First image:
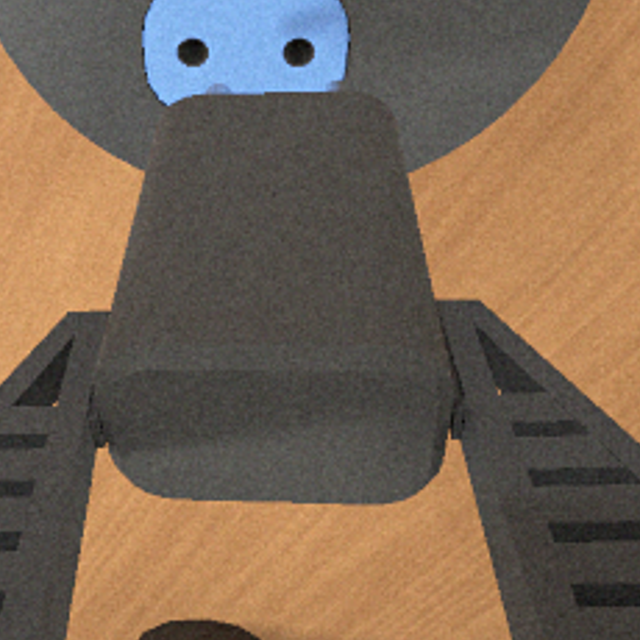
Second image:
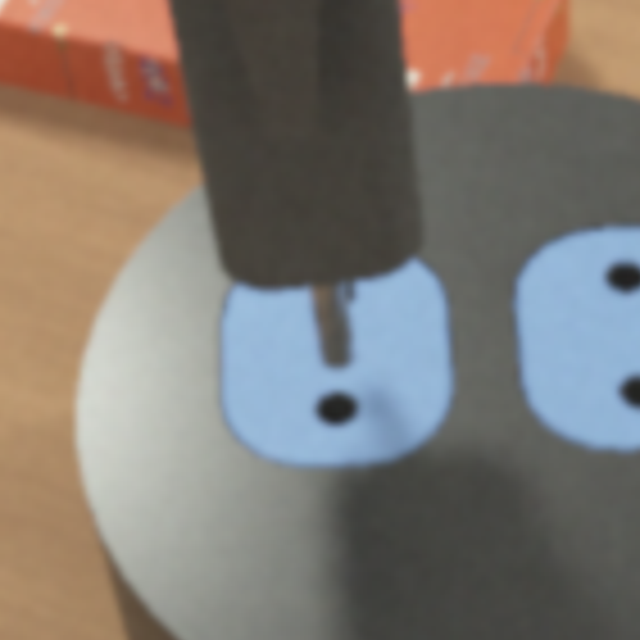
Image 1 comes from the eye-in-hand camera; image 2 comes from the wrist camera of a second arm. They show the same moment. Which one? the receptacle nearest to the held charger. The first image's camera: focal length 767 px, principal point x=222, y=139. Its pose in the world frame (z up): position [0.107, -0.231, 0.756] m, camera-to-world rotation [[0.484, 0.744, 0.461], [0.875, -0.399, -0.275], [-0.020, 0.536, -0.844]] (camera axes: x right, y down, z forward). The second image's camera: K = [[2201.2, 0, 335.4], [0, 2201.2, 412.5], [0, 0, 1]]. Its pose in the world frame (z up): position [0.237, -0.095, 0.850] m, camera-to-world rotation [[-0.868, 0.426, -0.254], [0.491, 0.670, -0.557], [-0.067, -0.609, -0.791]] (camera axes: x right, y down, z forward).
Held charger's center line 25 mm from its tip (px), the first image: x=275, y=186
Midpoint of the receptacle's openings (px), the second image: x=335, y=350
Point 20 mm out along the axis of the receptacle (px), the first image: x=246, y=108
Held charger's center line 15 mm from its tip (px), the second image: x=319, y=213

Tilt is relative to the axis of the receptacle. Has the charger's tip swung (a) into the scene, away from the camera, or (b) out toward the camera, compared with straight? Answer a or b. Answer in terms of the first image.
b

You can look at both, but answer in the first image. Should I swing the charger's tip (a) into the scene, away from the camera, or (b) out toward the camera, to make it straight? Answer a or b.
a
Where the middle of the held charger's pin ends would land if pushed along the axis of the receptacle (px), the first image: x=274, y=49
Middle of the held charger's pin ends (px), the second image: x=332, y=301
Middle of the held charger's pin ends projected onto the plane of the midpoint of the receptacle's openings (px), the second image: x=341, y=380

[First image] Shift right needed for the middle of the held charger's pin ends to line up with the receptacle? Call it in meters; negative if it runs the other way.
-0.0051

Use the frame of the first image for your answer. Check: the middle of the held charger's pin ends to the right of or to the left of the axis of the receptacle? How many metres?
0.0051 m right

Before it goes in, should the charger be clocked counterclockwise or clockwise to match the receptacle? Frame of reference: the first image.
clockwise

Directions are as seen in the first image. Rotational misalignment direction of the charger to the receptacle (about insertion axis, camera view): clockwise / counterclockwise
counterclockwise
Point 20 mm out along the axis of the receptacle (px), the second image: x=324, y=246
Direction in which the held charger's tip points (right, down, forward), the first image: [0.07, -0.56, 0.82]
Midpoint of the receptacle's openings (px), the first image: x=245, y=52

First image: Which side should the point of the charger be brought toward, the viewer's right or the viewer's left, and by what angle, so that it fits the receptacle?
The viewer's left, 3°

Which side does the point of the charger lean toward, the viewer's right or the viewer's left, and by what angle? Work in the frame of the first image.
The viewer's right, 3°
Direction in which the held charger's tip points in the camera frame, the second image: [0.10, 0.64, 0.76]
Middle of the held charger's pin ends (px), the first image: x=277, y=91

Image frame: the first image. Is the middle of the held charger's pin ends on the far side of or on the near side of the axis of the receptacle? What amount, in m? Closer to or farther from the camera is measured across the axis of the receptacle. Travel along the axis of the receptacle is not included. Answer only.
0.0003 m to the near side
